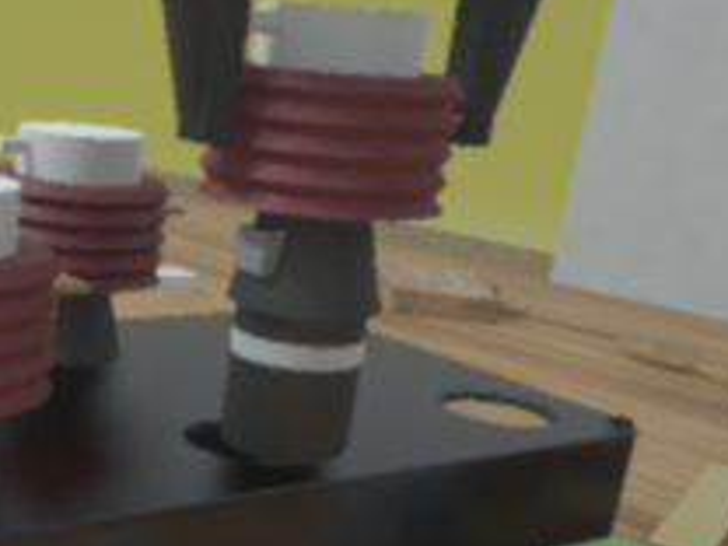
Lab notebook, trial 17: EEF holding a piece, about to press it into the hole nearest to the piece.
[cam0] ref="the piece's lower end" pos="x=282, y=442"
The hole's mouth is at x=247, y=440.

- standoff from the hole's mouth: 3 mm
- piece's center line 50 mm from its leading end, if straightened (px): x=324, y=176
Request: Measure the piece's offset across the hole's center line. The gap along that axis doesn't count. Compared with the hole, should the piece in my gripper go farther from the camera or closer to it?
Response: It should go farther from the camera.
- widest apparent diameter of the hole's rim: 128 px
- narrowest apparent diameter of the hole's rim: 38 px
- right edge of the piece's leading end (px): x=343, y=450
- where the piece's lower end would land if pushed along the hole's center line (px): x=280, y=456
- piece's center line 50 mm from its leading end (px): x=320, y=176
